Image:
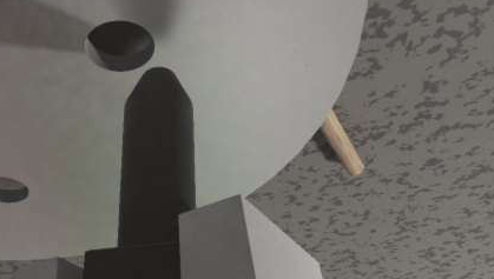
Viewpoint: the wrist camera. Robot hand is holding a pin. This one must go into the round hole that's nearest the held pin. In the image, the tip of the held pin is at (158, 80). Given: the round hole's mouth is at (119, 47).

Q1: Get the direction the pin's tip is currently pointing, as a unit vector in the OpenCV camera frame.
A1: [0.03, -0.86, 0.51]

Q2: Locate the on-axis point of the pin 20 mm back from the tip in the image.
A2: (157, 174)

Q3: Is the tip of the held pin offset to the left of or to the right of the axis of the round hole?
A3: right

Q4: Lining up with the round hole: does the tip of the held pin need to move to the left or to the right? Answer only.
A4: left

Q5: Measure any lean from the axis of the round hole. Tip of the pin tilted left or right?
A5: Right

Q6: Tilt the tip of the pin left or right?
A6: Left

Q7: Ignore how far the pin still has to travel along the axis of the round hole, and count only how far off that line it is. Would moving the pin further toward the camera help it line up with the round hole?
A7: Yes

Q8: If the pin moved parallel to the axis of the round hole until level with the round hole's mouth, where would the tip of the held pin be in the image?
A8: (158, 55)

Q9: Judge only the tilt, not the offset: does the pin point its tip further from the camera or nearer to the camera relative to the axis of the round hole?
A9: further

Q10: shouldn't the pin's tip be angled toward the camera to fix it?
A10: yes

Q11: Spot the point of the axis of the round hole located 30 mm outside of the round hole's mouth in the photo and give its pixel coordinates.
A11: (117, 199)

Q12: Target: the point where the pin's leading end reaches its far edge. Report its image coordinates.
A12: (158, 93)
